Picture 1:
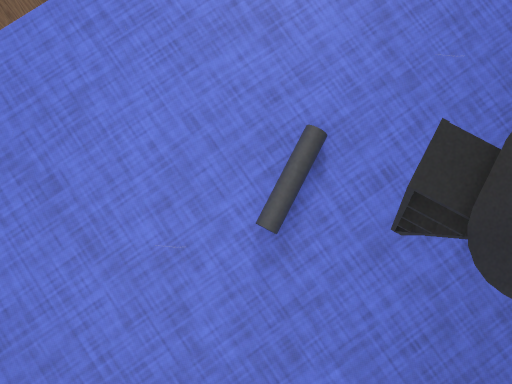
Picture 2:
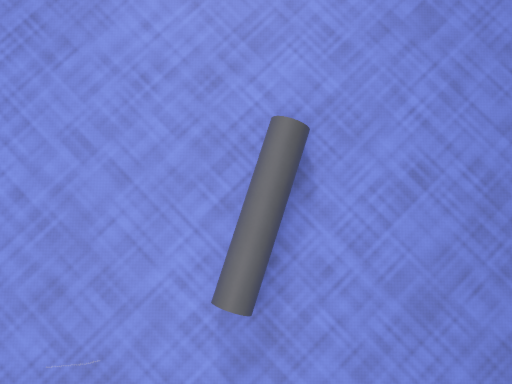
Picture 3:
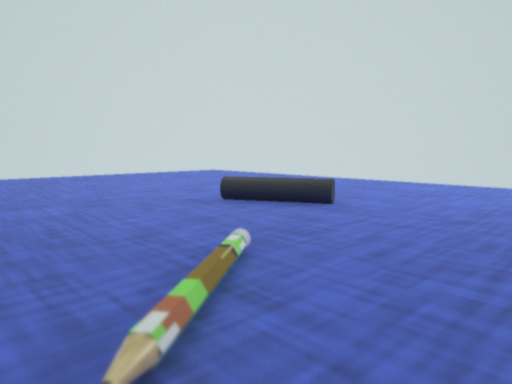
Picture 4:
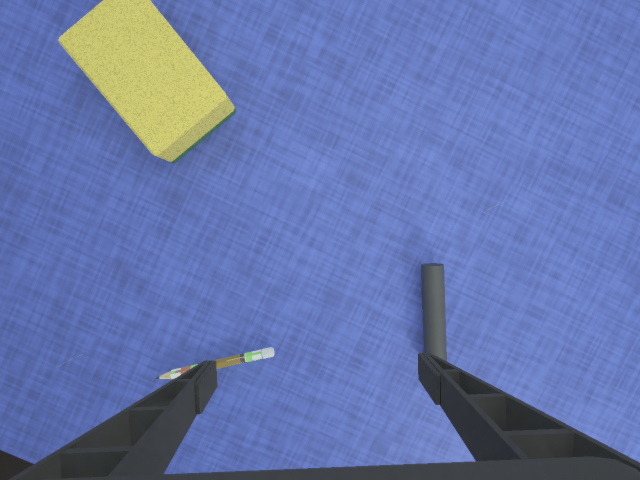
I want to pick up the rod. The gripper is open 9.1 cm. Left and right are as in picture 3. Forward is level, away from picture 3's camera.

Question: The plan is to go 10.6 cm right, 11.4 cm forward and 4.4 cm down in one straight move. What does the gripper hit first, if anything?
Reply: Nothing
